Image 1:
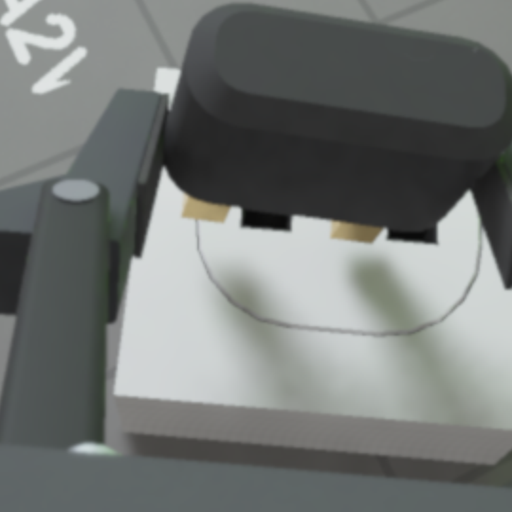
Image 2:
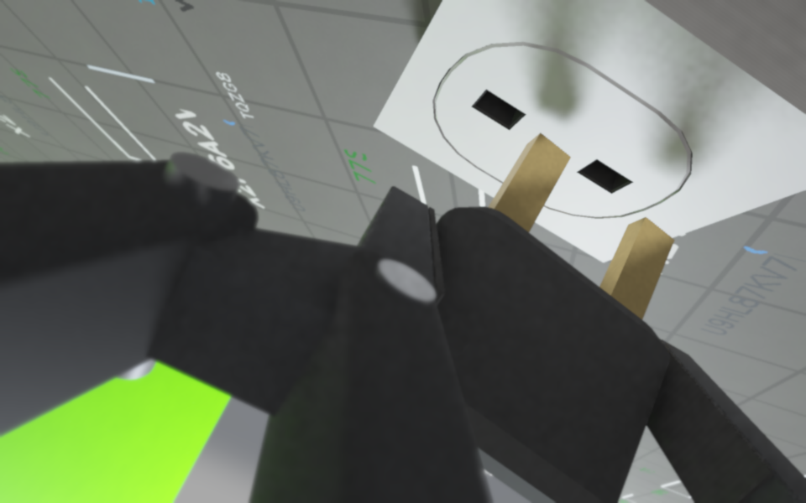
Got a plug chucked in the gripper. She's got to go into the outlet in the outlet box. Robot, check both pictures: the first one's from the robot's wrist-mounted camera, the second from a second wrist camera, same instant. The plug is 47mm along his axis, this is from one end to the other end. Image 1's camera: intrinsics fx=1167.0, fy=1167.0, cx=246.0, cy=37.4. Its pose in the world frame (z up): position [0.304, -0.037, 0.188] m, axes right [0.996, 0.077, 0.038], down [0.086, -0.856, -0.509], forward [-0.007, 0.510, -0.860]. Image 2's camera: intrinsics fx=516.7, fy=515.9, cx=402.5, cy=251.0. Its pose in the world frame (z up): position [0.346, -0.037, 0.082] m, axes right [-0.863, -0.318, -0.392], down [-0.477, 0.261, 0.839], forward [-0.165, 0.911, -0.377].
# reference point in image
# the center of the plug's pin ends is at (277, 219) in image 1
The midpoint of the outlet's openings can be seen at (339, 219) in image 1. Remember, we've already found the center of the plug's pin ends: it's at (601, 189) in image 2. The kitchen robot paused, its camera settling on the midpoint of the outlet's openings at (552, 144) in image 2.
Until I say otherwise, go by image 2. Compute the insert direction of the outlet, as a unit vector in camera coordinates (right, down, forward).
[0.39, -0.84, 0.38]

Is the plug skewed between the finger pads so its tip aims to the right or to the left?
Right

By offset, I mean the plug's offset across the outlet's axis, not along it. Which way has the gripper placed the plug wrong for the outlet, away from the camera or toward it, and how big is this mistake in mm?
Away from the camera, 1.6 mm.

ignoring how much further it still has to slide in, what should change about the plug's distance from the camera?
make it closer

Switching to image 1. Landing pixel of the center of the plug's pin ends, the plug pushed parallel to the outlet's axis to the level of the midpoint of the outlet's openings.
(275, 231)

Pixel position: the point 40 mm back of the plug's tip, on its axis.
(347, 95)

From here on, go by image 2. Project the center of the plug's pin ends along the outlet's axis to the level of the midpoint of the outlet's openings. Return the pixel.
(609, 165)

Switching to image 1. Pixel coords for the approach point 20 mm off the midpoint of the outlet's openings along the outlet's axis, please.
(355, 164)

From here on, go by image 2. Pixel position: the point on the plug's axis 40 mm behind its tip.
(492, 404)

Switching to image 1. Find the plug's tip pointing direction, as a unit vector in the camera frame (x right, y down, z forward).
[-0.18, 0.49, 0.85]

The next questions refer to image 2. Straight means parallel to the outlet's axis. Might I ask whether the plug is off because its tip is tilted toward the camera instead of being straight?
No

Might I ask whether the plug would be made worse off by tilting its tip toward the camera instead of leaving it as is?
No

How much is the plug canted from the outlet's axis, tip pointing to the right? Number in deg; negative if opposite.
+7

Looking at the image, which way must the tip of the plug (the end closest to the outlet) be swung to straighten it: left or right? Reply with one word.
left

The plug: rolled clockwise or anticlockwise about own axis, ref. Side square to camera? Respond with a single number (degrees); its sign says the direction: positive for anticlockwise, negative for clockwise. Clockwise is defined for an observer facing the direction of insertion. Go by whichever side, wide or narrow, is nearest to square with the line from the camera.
-24

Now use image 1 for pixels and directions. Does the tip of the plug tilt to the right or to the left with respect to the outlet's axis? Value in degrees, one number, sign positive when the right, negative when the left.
-8

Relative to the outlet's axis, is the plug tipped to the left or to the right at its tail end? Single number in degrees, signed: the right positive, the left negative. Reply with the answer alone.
+8

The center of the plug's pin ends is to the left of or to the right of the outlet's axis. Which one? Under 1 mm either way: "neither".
Left
